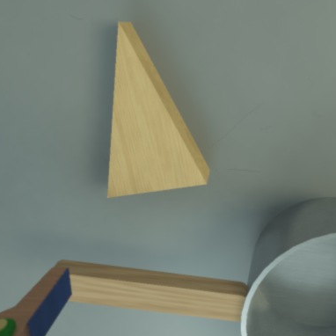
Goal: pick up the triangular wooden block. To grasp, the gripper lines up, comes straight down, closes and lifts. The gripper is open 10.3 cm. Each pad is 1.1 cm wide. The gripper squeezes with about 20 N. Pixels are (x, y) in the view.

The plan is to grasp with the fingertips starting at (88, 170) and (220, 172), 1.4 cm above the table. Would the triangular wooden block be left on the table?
No
